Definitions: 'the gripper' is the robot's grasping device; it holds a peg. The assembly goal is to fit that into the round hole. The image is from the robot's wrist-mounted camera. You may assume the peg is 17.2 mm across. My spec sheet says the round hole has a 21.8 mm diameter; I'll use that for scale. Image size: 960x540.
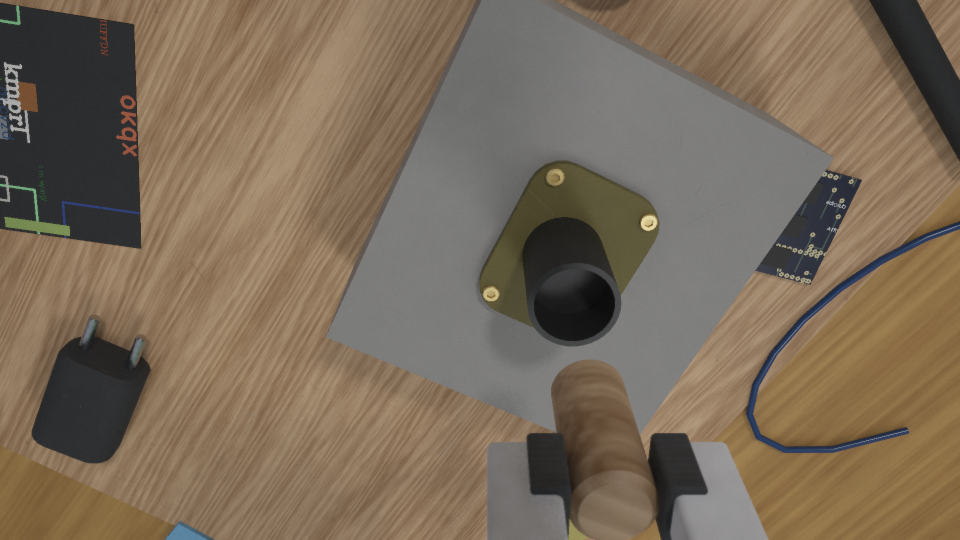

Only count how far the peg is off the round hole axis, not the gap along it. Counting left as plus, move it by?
-1.4 mm
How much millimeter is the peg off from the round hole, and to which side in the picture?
1.4 mm to the left
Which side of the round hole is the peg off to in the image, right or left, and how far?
Left, 1.4 mm
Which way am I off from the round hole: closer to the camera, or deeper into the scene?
Deeper into the scene.
